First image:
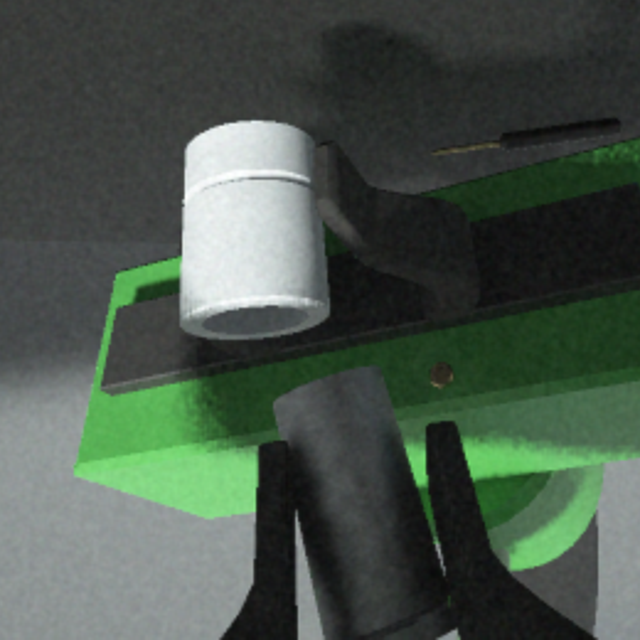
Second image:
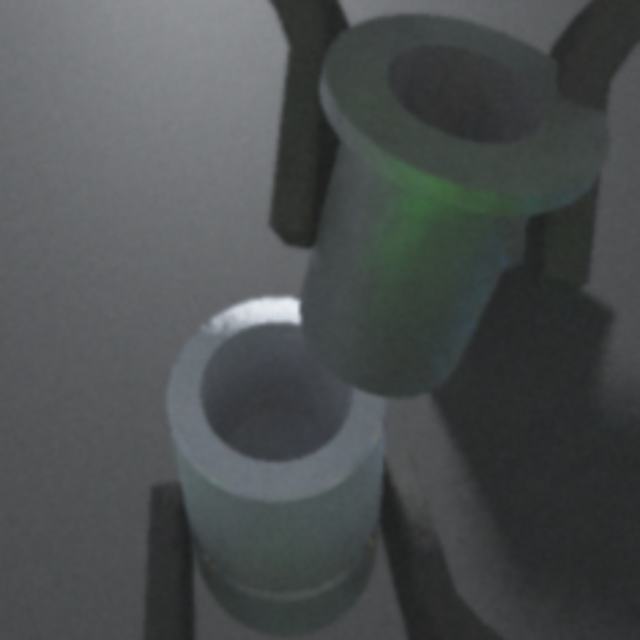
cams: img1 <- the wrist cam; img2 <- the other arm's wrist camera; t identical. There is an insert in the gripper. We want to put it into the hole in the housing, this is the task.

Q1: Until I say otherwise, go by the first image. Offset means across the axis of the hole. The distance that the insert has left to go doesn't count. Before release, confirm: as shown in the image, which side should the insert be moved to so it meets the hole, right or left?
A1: Left

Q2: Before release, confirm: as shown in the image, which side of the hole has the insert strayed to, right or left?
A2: Right

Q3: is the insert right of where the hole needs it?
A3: yes

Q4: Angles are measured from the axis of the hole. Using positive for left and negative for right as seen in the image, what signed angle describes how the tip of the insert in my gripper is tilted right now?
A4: 11°

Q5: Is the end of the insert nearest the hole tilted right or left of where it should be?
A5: left

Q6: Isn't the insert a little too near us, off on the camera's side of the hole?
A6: Yes
